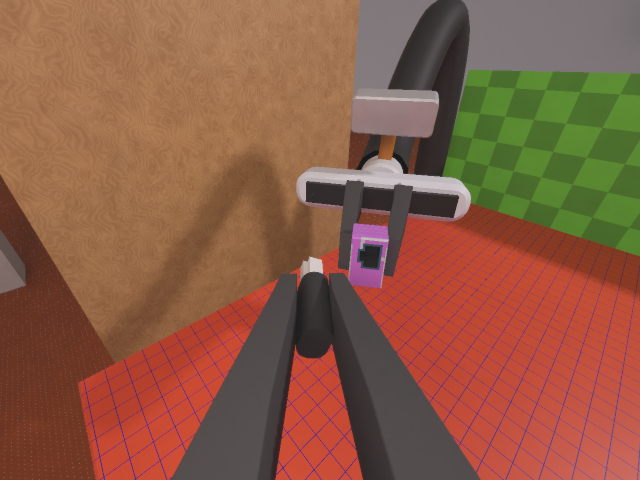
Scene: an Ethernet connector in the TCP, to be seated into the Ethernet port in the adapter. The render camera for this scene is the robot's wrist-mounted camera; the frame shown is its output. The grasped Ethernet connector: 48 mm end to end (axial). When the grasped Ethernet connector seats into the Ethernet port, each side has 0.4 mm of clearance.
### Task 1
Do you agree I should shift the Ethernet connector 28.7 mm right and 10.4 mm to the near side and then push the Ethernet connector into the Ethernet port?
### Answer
No. Swing the Ethernet connector's back end 12.5° left, pivoting on its leading end. Turn it 19.0° counterclockwise, as seen from its back end. Then make that move, and slide it straight in.
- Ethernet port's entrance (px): (371, 256)
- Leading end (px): (312, 266)
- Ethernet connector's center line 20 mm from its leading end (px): (312, 292)
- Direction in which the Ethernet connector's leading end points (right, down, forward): [-0.04, -0.51, 0.86]
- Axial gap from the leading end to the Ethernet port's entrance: 3.7 mm
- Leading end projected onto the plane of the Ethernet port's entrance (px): (313, 263)
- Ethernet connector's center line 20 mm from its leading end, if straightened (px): (303, 290)
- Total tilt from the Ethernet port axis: 12.6°
